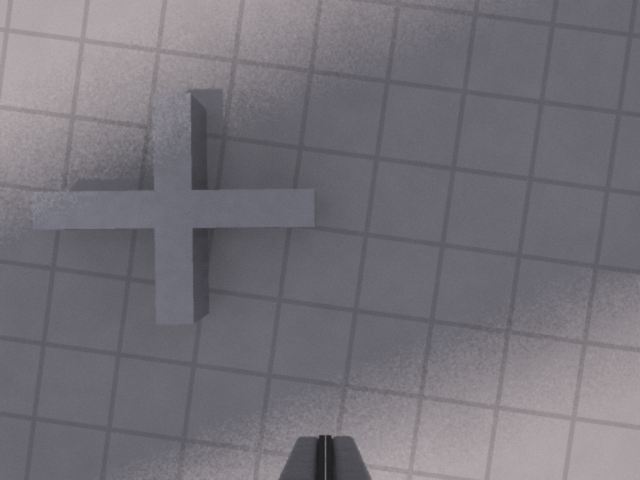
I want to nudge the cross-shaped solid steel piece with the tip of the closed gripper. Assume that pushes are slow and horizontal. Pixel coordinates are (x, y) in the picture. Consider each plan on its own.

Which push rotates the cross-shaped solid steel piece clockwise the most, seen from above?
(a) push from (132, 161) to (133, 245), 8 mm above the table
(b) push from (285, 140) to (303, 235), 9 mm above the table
(b)

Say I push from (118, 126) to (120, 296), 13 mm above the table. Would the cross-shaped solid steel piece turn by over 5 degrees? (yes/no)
yes

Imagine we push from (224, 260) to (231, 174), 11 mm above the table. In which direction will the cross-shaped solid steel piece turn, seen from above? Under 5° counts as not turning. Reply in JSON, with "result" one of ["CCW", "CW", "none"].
{"result": "CCW"}

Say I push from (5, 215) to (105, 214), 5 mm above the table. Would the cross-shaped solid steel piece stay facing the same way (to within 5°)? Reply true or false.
true

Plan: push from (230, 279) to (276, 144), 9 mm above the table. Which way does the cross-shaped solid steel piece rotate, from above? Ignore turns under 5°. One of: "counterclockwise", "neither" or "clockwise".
counterclockwise

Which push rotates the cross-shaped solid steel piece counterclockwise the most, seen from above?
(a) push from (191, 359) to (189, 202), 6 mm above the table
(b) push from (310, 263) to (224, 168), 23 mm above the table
(b)

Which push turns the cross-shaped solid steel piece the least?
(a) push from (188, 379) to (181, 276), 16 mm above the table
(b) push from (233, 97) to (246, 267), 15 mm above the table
(a)

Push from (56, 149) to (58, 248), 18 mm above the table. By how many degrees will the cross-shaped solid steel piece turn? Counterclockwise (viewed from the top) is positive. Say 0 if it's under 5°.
22
